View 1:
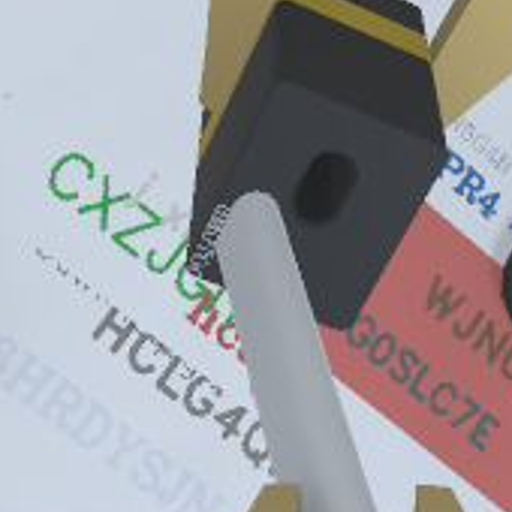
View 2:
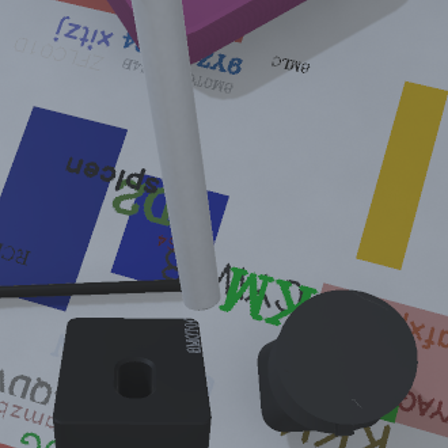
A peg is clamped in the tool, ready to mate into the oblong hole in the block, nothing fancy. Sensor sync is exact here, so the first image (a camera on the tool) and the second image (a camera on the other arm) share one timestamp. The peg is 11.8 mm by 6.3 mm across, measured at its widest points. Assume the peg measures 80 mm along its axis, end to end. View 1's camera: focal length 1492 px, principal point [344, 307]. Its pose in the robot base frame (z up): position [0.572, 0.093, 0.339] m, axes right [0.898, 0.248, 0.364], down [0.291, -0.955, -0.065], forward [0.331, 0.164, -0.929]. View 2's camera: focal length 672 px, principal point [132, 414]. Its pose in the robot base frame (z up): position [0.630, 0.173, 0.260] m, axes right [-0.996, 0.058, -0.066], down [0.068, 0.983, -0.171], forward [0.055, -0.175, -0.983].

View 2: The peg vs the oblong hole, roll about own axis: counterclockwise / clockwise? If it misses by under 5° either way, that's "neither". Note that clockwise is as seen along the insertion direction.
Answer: neither
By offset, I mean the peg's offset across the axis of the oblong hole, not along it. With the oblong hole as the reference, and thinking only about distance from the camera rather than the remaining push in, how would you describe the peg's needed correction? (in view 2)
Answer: Closer to the camera
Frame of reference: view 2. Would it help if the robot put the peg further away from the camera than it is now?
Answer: No
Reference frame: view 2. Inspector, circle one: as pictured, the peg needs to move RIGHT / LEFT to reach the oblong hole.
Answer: Left
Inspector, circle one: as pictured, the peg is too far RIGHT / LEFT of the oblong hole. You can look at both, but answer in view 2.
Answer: Right
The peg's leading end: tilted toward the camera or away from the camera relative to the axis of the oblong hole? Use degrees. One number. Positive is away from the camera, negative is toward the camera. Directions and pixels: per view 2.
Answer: 1
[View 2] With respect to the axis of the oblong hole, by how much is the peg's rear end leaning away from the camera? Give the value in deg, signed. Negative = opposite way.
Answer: -1
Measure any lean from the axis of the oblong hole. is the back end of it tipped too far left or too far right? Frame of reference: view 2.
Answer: left
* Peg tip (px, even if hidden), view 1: [246, 225]
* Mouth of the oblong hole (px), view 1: [323, 189]
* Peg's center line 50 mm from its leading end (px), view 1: [320, 482]
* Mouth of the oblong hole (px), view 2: [135, 376]
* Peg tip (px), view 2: [201, 294]
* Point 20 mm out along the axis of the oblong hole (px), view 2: [135, 280]
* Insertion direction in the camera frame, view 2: [0.00, 0.78, 0.63]
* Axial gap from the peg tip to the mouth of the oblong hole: 0.0170 m
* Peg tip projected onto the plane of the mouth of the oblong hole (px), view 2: [195, 374]
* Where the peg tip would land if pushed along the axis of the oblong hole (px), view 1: [249, 166]
